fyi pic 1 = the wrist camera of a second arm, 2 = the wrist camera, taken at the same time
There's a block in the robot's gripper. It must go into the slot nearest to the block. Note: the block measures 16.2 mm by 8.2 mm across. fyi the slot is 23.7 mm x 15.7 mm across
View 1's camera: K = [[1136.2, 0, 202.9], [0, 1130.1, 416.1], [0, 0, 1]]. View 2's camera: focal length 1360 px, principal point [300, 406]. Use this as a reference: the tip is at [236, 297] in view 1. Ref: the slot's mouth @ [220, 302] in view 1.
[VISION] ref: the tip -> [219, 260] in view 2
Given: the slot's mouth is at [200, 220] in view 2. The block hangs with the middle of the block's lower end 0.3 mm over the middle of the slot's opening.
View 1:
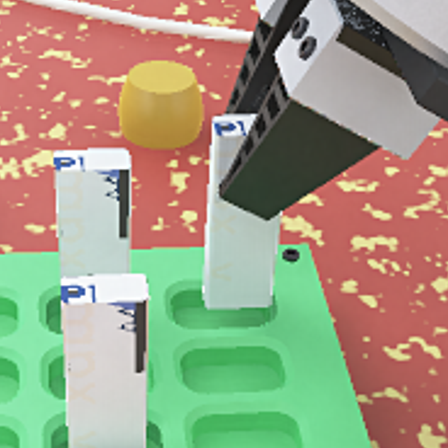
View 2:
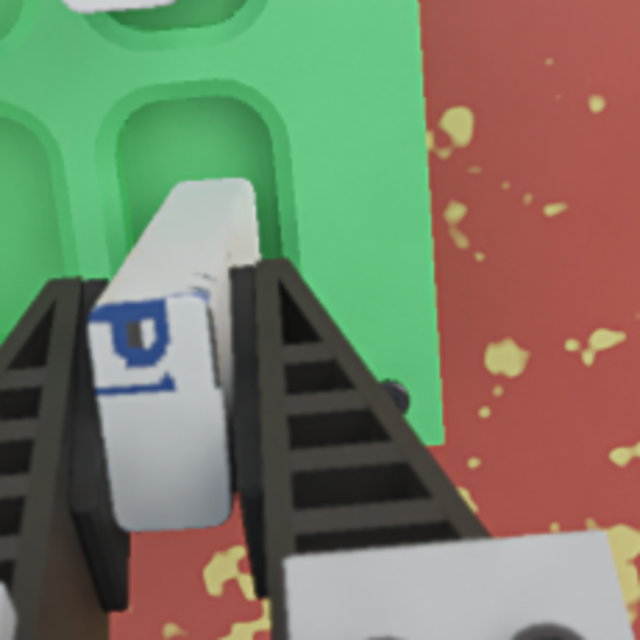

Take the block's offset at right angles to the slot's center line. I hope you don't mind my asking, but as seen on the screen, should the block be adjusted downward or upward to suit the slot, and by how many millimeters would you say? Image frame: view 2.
Upward, 3.9 mm
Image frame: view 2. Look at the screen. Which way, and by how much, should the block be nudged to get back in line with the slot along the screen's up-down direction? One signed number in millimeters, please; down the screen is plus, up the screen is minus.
-3.9 mm
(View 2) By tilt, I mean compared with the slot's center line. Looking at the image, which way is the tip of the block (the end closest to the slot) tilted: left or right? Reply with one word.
right
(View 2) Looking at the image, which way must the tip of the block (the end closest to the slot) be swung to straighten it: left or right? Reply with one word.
left
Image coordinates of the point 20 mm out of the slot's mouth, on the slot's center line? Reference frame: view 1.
[225, 235]
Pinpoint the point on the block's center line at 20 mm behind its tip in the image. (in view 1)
[242, 231]
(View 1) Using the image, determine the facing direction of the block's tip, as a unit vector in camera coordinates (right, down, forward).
[-0.05, 0.69, 0.72]
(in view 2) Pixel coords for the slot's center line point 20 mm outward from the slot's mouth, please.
[186, 265]
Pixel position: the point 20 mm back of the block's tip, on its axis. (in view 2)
[200, 310]
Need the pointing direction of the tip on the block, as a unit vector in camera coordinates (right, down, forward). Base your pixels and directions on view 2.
[0.02, -0.32, 0.95]
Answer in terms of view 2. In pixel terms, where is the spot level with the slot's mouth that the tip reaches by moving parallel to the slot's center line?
[219, 259]
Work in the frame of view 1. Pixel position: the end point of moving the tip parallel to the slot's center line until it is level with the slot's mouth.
[236, 298]
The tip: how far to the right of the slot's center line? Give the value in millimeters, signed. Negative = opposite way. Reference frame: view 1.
3.7
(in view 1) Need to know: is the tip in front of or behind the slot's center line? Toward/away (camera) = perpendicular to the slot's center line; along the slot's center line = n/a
behind
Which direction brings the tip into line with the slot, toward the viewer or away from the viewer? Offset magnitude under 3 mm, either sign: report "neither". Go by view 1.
neither
